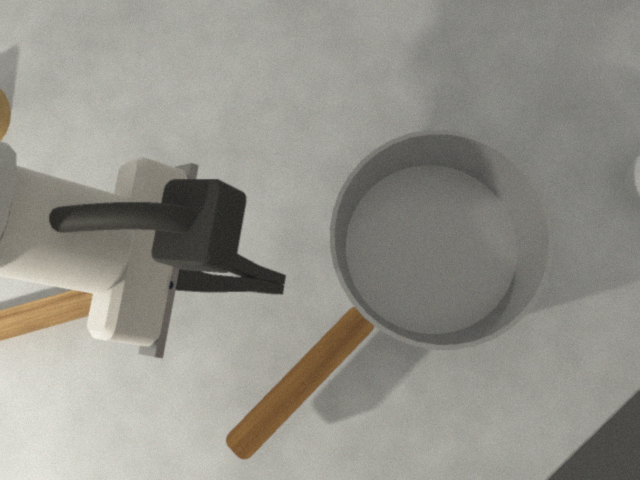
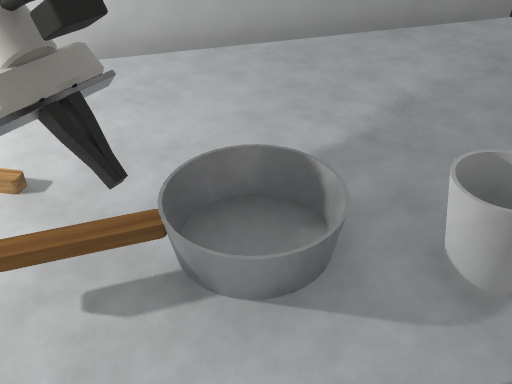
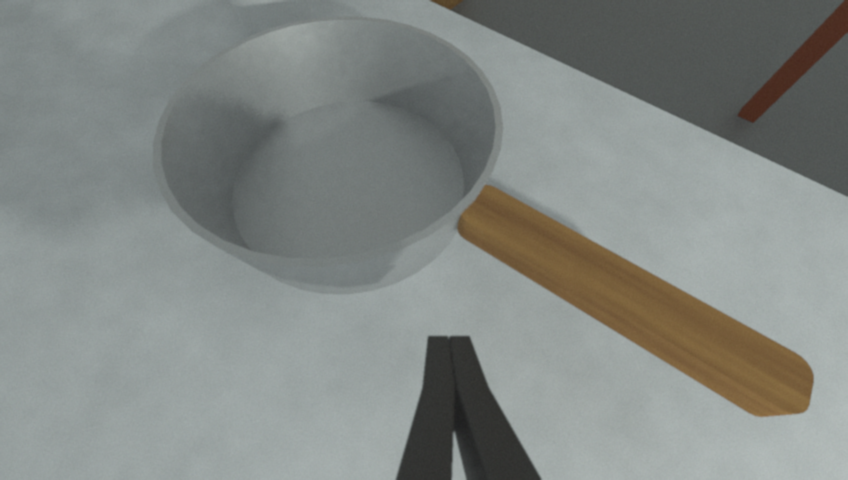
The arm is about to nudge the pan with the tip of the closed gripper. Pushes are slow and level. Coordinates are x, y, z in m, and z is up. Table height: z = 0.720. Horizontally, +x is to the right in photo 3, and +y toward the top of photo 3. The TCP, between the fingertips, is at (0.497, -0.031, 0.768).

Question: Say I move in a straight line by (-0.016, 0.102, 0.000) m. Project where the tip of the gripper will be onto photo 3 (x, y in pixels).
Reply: (407, 134)

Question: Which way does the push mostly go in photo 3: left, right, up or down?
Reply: up

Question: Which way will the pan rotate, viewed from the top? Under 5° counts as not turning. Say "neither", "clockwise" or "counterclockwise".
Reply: counterclockwise

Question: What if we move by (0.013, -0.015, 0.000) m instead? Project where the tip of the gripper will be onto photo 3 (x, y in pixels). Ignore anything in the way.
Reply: (490, 405)

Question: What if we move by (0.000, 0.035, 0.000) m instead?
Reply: (445, 263)
